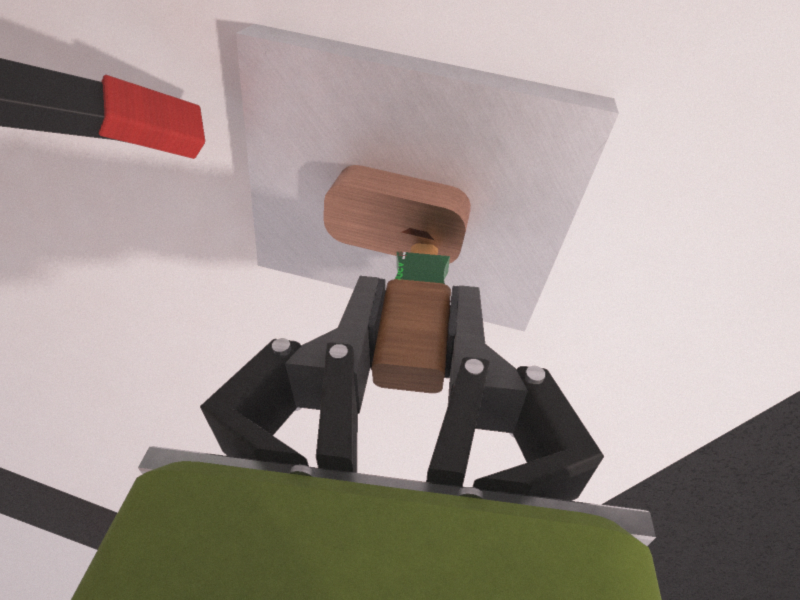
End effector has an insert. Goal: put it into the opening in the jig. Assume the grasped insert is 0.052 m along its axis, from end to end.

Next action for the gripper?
Swing the insert's back end 8° left and 10° closer to the camera, pivoting on its tip. Roll it 5° clockwise, as seen from its back end. Move the insert 3.6 mm left and 3.5 mm closer to the camera. Then guide it straight in.
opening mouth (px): x=418, y=233
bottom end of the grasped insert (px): x=424, y=245
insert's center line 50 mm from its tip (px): x=408, y=372
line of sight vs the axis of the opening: 35°
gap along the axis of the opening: 0.7 mm
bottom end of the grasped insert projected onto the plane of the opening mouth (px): x=425, y=244
